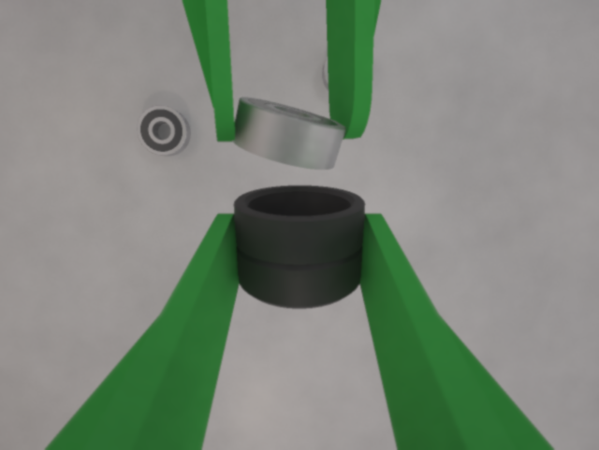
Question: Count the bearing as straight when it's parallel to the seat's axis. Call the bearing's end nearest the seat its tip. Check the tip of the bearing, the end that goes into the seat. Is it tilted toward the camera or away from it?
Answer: Away from it

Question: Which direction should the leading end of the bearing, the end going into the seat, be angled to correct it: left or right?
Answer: right

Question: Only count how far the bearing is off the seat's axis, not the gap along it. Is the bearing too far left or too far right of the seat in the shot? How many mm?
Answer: Left, 4.0 mm

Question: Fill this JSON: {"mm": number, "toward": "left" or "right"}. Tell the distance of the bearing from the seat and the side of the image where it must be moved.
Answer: {"mm": 4.0, "toward": "right"}

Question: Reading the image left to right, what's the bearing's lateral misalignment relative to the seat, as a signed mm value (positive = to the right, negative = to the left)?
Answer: -4.0 mm
